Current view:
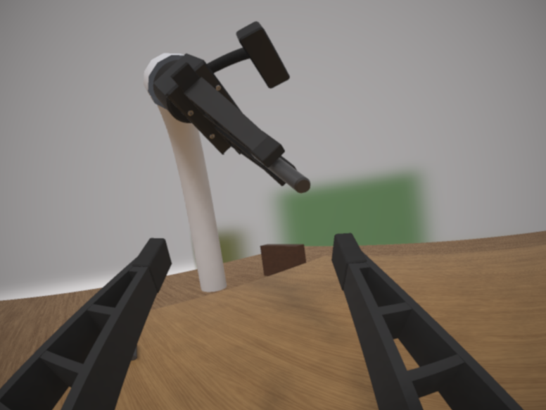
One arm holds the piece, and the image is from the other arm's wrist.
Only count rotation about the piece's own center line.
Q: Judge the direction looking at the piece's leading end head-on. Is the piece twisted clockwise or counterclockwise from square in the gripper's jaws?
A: Counterclockwise

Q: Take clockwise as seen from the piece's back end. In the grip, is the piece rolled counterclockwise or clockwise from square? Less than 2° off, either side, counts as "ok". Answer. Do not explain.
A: Clockwise

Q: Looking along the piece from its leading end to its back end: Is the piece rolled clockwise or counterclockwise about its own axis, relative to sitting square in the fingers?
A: Counterclockwise
